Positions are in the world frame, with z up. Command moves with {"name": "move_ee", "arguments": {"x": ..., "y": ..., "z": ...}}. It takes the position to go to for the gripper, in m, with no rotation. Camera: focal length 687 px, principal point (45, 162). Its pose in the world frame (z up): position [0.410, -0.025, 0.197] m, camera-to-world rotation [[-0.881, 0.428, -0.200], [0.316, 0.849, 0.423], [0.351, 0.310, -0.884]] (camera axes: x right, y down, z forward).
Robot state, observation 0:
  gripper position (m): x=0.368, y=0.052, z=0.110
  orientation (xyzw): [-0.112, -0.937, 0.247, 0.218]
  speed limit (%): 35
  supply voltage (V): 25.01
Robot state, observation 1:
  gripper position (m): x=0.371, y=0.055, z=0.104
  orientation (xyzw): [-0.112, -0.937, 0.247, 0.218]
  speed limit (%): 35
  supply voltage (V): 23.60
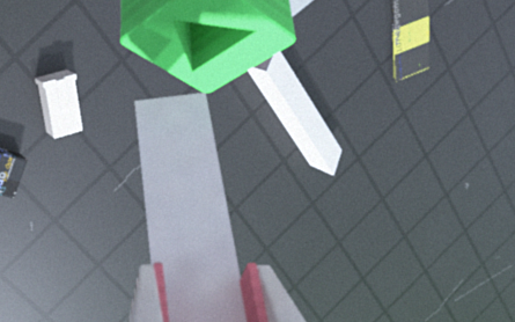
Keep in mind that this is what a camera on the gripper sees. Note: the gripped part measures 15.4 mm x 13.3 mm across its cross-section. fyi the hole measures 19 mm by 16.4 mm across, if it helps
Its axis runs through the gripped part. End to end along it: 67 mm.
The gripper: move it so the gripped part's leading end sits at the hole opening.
{"name": "move_ee", "arguments": {"x": 0.357, "y": 0.045, "z": 0.102}}

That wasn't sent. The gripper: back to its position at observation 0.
{"name": "move_ee", "arguments": {"x": 0.368, "y": 0.052, "z": 0.110}}

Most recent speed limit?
35%

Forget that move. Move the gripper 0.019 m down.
{"name": "move_ee", "arguments": {"x": 0.371, "y": 0.055, "z": 0.085}}
